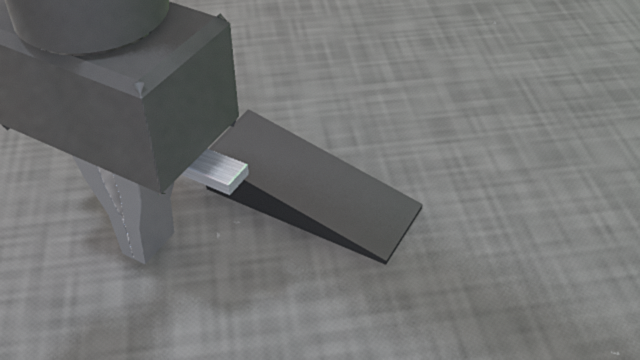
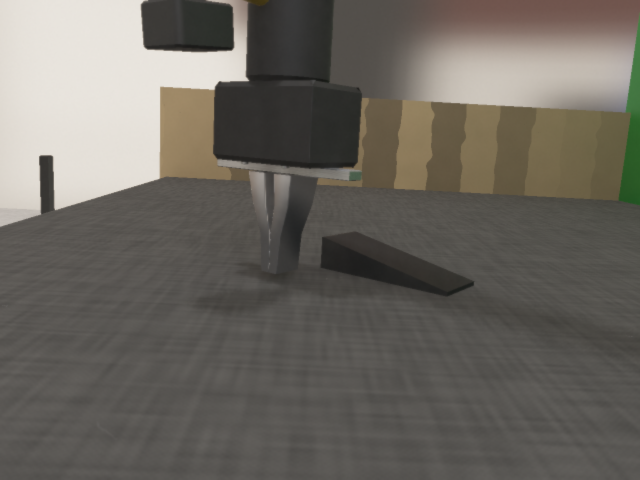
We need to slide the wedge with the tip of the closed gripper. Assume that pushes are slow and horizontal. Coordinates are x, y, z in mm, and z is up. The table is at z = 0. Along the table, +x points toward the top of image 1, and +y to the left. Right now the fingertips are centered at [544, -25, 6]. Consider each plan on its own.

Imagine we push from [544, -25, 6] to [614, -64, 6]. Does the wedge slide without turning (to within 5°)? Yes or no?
No

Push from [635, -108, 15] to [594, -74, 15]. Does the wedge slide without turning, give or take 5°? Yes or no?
No

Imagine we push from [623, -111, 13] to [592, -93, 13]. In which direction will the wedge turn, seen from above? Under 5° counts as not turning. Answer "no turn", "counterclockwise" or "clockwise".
no turn

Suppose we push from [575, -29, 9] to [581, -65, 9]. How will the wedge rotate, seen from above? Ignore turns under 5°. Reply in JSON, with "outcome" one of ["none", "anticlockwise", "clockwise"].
{"outcome": "clockwise"}

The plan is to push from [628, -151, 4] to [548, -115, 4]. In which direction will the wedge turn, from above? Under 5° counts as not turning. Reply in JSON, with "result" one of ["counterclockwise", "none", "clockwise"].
{"result": "clockwise"}

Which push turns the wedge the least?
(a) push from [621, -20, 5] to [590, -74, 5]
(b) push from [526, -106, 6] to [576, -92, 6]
(a)

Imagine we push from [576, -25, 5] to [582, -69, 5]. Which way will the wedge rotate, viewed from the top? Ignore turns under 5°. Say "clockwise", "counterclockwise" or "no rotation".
clockwise

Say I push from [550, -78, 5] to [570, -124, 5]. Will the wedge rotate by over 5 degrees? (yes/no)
yes

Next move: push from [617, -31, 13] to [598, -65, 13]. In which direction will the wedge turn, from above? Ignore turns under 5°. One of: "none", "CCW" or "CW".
none

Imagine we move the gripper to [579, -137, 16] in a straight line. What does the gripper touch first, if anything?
The wedge

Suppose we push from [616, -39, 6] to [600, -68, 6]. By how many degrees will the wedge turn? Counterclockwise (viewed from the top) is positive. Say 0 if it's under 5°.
0

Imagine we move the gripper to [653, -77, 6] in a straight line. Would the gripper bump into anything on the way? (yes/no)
yes

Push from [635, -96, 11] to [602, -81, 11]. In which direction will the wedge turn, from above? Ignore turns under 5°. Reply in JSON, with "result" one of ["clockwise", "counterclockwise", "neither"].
{"result": "counterclockwise"}

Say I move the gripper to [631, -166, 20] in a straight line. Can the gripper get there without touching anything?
No.

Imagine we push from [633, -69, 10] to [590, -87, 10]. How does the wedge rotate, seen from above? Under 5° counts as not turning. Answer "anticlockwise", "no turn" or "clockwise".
anticlockwise
